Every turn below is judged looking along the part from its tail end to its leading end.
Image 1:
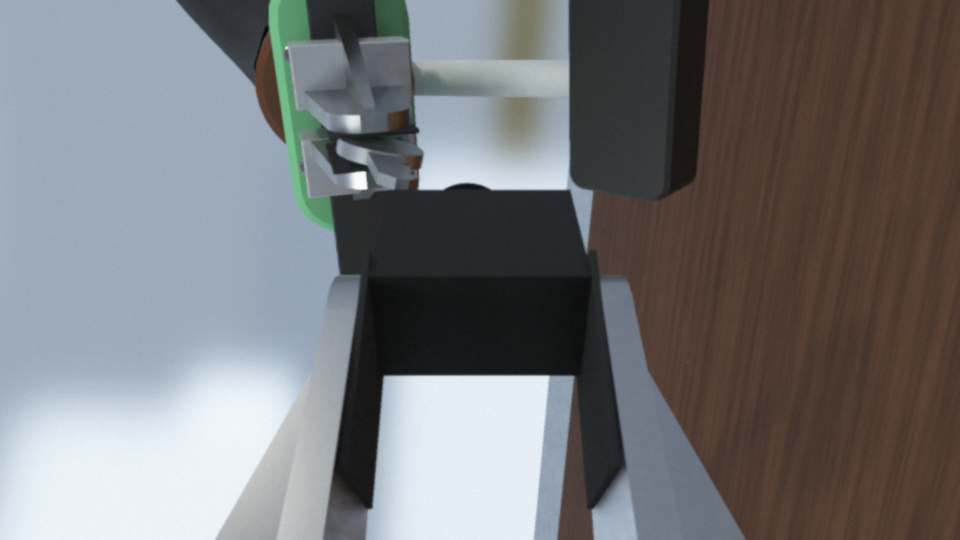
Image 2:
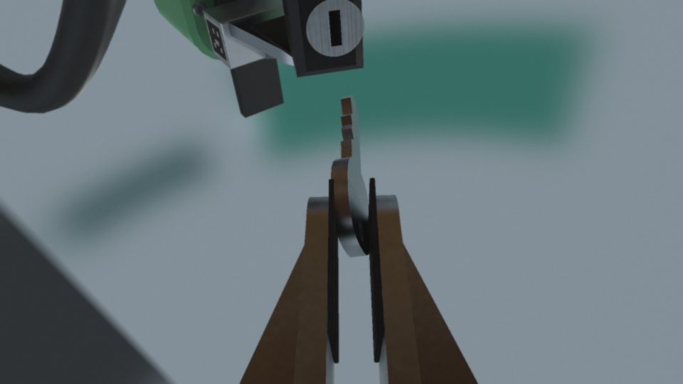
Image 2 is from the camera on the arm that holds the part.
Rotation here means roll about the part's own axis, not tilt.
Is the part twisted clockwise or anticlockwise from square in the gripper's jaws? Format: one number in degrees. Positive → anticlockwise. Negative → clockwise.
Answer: 14

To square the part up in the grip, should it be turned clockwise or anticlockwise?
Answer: clockwise
